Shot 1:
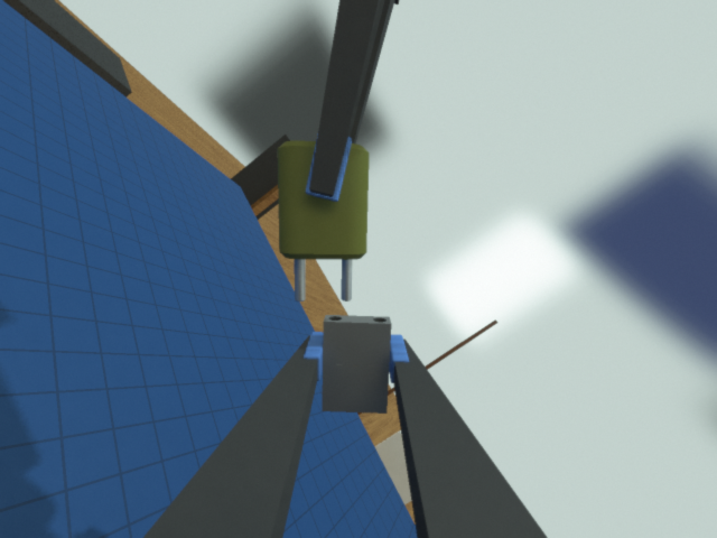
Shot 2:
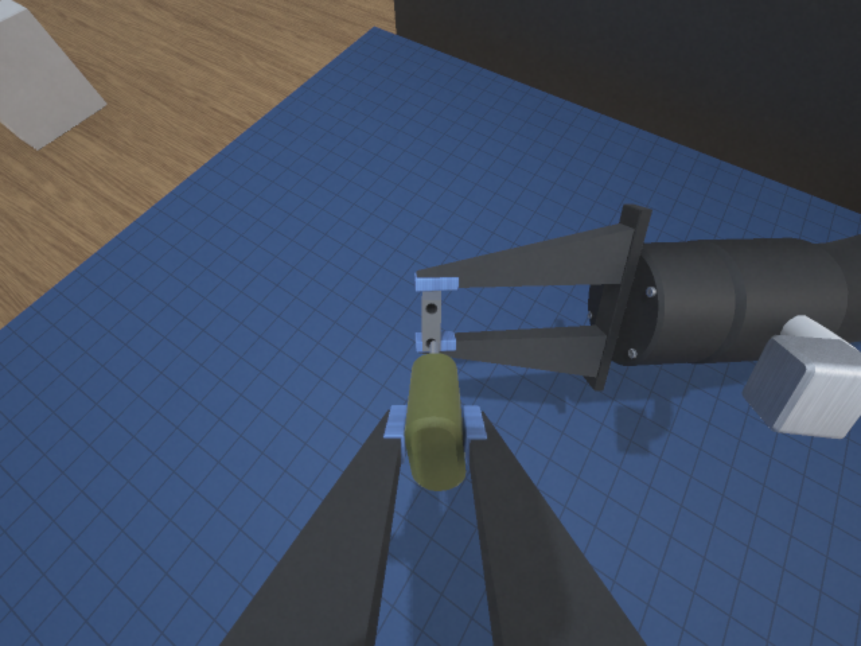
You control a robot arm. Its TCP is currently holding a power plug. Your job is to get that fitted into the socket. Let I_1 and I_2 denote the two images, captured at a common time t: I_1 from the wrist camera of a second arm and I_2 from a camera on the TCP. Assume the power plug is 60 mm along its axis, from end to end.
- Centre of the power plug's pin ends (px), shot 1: (323, 300)
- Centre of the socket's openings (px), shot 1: (357, 319)
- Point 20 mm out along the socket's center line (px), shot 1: (358, 272)
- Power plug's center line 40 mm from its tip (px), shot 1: (323, 201)
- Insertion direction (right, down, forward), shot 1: [-0.03, 0.99, 0.16]
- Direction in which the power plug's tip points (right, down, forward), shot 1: [-0.02, 0.99, 0.16]
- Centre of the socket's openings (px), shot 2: (431, 326)
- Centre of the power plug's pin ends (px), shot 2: (437, 361)
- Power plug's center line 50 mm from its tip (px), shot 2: (436, 438)
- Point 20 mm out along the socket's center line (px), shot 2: (430, 347)
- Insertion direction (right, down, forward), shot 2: [0.02, -0.46, 0.89]
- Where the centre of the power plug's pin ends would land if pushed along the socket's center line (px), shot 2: (437, 351)
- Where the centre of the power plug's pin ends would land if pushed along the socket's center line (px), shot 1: (323, 320)
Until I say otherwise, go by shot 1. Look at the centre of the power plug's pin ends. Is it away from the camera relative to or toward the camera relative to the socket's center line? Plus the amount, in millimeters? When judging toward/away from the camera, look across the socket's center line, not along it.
Toward, 2.1 mm
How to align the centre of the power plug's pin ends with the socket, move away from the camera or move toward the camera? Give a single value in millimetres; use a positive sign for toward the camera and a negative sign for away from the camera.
-2.1
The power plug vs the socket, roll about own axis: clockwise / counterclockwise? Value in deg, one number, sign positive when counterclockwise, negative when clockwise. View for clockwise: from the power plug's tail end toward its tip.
7
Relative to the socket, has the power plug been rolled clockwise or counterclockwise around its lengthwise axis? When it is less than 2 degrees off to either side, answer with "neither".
Counterclockwise
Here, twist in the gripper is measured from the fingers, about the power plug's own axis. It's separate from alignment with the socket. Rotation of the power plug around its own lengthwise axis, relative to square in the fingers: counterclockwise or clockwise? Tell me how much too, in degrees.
Counterclockwise, 7 degrees
